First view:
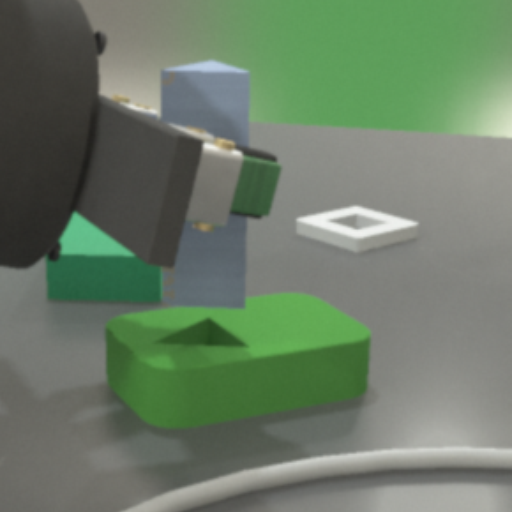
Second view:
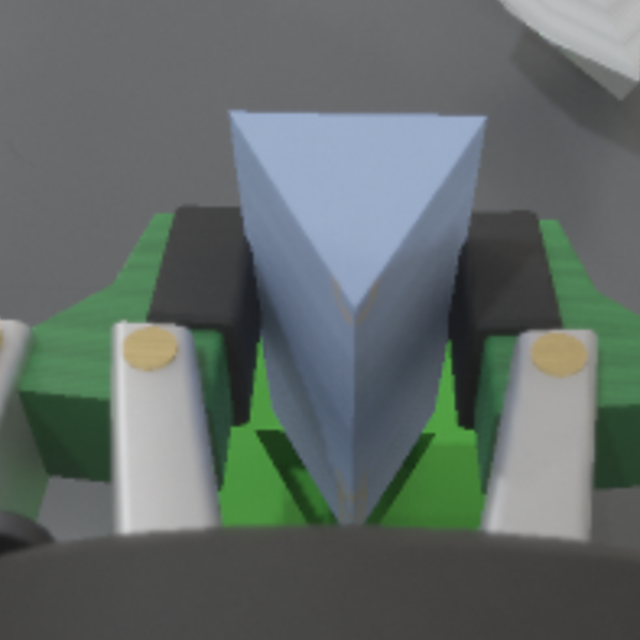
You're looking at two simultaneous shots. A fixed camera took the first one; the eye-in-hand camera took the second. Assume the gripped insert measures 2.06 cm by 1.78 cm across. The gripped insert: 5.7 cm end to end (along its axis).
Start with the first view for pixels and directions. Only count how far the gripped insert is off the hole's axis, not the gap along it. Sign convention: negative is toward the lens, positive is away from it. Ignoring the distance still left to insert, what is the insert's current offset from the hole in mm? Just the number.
-0.9

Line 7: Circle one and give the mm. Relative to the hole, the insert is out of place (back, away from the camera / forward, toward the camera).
Forward, toward the camera, 0.9 mm

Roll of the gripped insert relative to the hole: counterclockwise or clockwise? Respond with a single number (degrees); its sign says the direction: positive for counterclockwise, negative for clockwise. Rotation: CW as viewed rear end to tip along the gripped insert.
0

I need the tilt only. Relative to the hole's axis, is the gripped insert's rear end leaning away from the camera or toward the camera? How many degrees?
0°

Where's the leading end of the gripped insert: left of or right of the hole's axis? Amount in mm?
right, 0.5 mm

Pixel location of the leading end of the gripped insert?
(205, 300)

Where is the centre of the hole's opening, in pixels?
(203, 335)

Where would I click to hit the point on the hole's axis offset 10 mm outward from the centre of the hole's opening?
(203, 298)

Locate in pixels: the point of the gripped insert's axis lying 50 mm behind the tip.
(207, 97)

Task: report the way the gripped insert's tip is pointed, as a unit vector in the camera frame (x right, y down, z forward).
[-0.01, 0.92, 0.40]

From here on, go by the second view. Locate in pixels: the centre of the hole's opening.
(344, 480)

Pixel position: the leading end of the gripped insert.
(352, 453)

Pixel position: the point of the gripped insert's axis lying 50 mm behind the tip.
(356, 225)

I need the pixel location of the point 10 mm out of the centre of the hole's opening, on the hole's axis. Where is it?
(343, 453)

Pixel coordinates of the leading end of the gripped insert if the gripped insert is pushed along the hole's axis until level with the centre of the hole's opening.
(352, 479)

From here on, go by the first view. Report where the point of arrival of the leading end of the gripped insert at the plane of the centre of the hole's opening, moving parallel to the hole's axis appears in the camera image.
(205, 336)
